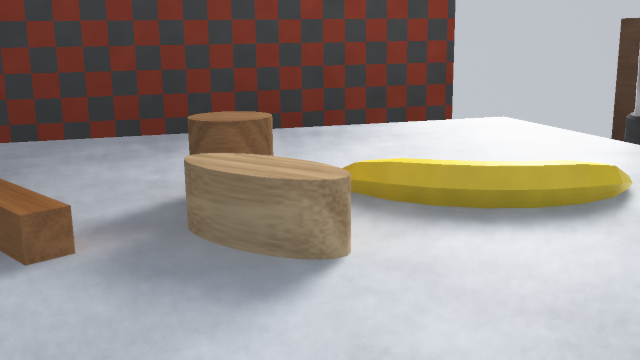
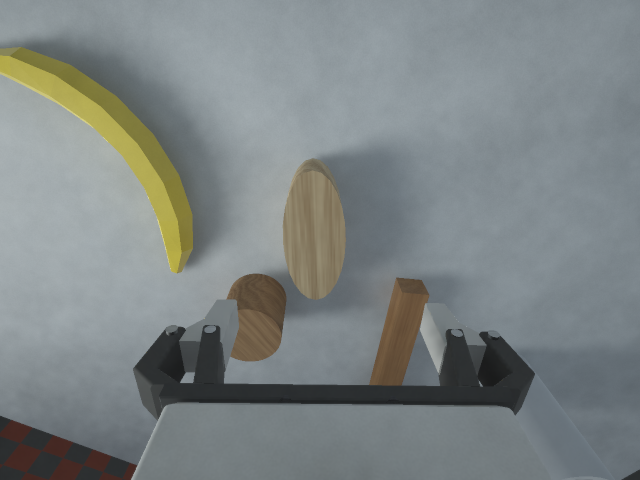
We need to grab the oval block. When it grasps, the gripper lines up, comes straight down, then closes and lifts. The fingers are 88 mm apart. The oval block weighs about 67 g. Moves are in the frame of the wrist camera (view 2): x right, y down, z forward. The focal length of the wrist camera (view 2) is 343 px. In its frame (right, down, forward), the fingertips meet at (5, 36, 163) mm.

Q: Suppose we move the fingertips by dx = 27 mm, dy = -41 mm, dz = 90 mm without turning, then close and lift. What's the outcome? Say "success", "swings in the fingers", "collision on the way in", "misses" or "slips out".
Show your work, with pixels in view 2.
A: Open fingertips: (303, 232) and (421, 234)
Their height above the table: 14 mm
Way in: a finger hits the oval block at (302, 234).
Answer: collision on the way in

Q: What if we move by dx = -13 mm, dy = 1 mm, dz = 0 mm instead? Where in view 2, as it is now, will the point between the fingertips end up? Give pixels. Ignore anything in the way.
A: (303, 318)

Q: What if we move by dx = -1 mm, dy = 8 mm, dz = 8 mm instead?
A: (327, 329)
